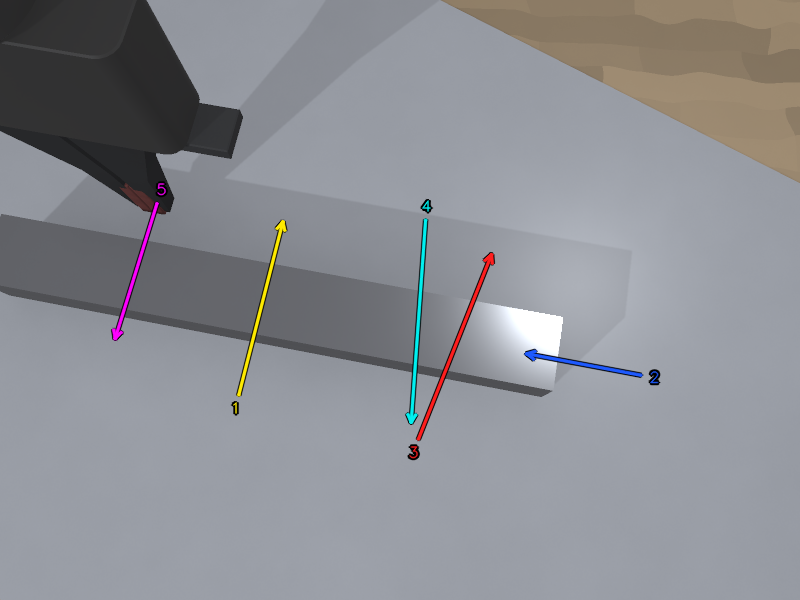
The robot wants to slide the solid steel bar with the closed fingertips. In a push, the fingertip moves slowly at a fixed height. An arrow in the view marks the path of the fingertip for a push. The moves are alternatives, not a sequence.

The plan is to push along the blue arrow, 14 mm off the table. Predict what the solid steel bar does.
It slides along with almost no turn.

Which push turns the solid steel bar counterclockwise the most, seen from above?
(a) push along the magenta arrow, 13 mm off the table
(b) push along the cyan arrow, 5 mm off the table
(a)
